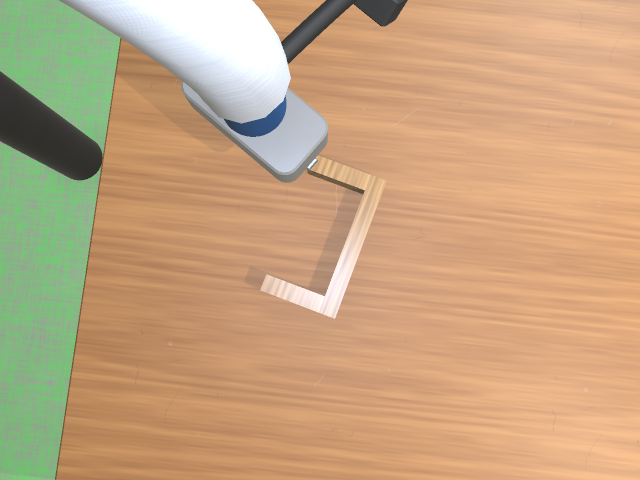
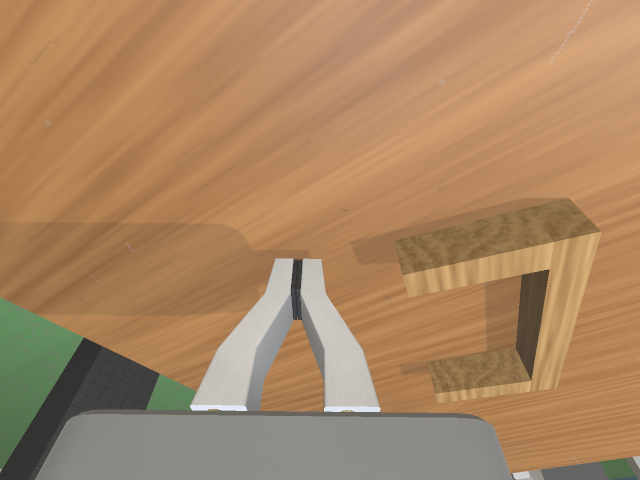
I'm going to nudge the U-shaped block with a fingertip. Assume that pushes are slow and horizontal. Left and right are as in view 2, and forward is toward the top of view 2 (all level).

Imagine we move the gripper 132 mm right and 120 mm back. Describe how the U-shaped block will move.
It slides, and turns counterclockwise by about 30° (seen from above).

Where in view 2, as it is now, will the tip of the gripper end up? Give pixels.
(496, 393)

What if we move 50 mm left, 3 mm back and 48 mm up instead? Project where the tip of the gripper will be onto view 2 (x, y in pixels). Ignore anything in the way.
(148, 381)

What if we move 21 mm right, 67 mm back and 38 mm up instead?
(341, 421)
